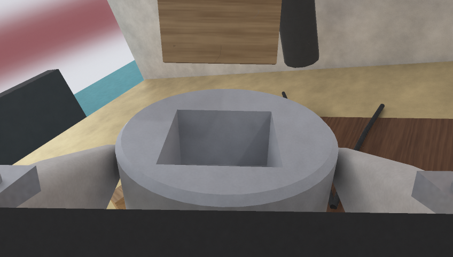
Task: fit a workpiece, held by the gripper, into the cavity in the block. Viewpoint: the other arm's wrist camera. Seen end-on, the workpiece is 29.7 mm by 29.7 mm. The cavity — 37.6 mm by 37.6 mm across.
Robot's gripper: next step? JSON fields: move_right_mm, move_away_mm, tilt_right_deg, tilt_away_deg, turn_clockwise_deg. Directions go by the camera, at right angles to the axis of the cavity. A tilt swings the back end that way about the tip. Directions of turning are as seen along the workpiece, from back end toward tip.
{"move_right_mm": 0.0, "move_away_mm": 0.0, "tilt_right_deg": 0, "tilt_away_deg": 0, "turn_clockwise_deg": 0}
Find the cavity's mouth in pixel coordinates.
[221, 134]
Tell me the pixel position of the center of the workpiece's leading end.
[222, 49]
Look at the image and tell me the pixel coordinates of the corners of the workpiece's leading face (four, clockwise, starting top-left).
[180, 37], [267, 38], [276, 65], [163, 63]
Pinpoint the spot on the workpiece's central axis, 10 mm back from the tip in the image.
[222, 14]
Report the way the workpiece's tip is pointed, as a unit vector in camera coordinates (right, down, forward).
[-0.01, 0.88, 0.48]
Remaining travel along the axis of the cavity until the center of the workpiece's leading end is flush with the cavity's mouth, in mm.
29.6 mm
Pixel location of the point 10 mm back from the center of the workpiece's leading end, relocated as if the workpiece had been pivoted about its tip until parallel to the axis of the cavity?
[222, 14]
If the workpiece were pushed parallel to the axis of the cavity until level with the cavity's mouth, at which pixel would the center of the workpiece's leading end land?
[221, 134]
